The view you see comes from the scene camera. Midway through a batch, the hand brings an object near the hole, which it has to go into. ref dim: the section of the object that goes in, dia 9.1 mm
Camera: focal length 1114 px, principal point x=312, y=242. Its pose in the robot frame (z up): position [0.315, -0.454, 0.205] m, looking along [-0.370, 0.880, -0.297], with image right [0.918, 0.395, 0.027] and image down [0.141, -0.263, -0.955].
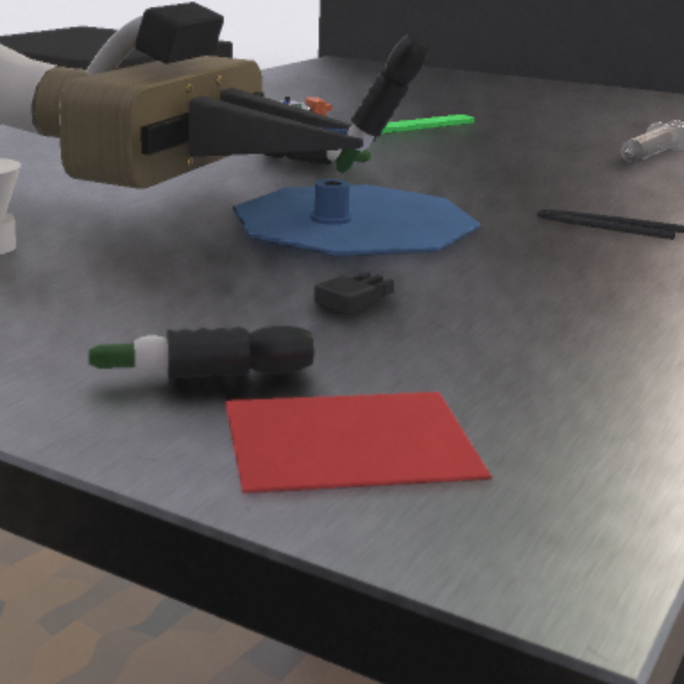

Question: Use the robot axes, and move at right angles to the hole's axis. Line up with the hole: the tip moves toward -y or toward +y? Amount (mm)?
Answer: Can't tell exactly from this view: probably between 4.0 mm -y and 6.0 mm +y. A closer look or another angle would help.
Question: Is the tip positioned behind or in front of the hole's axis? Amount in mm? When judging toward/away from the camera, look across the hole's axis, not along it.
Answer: Can't tell exactly from this view: probably between 8.0 mm in front and 9.0 mm behind. I'd look again from closer, or from another side.
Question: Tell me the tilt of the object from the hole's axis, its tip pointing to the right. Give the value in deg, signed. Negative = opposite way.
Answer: -27
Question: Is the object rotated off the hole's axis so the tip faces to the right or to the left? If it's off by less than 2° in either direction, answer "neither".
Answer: left
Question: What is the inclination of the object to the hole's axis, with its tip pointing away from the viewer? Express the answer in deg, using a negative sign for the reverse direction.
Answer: 10
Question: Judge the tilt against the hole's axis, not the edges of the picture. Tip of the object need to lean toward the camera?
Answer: Yes
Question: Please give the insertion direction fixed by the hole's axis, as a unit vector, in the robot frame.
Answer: [0.00, 0.00, -1.00]
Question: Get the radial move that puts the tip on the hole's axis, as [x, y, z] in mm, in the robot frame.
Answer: [-3.8, -0.3, 0.0]
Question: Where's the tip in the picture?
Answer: x=339, y=169
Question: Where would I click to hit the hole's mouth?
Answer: x=332, y=183
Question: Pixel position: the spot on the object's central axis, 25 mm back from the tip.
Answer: x=362, y=133
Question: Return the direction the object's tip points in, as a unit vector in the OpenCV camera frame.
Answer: [-0.48, 0.77, 0.42]
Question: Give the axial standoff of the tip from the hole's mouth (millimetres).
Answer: 8.2
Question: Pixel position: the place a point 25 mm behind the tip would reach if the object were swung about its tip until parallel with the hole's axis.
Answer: x=341, y=125
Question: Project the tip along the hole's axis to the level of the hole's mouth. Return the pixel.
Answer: x=339, y=184
